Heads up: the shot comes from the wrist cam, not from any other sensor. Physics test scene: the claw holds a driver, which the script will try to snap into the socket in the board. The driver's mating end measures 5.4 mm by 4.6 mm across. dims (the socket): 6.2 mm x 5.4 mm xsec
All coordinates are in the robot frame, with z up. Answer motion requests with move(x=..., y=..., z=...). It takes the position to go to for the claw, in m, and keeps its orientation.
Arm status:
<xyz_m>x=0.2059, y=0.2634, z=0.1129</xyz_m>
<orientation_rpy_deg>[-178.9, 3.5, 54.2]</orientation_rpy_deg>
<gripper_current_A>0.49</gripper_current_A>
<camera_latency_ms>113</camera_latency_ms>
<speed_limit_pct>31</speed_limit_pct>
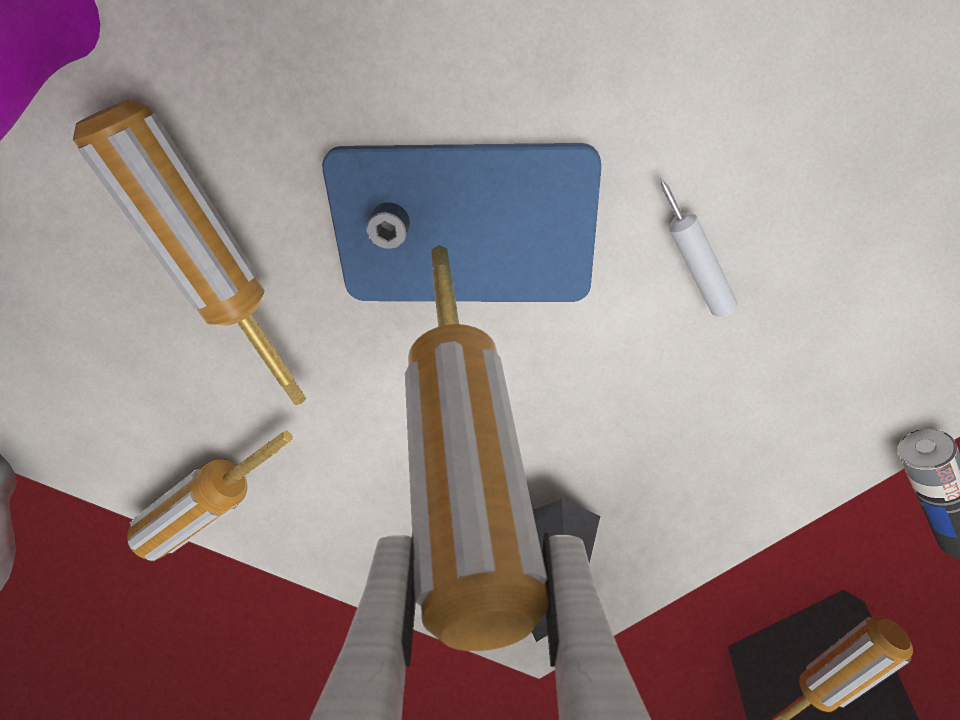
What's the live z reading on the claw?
0.1129 m
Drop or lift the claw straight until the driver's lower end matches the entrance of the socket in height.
move(x=0.2059, y=0.2634, z=0.1060)
